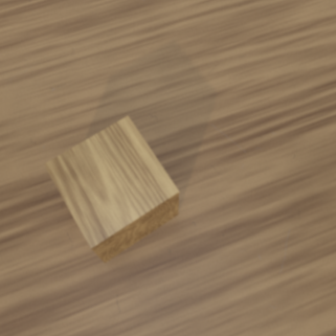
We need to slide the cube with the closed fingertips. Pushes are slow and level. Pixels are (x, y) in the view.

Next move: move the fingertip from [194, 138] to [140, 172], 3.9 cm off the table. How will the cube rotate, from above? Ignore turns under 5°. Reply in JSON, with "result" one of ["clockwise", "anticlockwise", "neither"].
{"result": "neither"}
